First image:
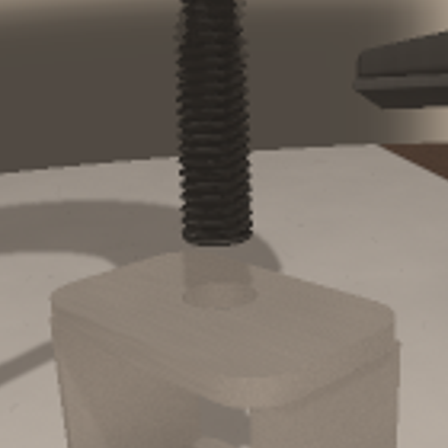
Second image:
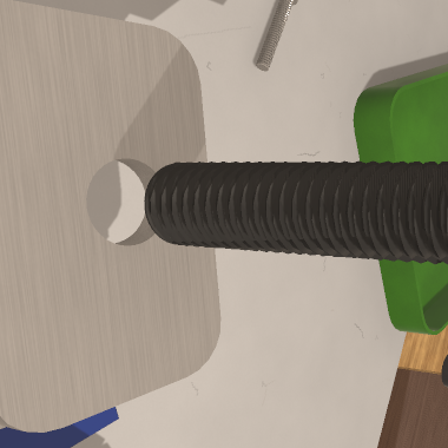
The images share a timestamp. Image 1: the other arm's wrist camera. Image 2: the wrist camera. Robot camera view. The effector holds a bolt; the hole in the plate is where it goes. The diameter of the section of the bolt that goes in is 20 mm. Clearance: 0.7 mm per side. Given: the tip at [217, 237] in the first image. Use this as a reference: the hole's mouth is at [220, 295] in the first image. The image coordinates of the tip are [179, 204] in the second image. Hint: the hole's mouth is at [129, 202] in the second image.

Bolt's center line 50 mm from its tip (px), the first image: [211, 53]
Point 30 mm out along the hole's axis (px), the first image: [215, 190]
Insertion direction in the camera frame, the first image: [0.01, 0.92, 0.40]
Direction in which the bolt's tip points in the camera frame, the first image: [0.01, 0.92, 0.40]
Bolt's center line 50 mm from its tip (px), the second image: [356, 210]
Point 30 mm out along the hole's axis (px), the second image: [220, 205]
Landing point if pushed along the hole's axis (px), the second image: [129, 202]
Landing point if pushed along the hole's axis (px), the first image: [220, 295]

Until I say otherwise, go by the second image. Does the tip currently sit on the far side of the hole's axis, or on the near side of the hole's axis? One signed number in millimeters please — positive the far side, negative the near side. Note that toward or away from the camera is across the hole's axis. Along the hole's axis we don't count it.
0.0
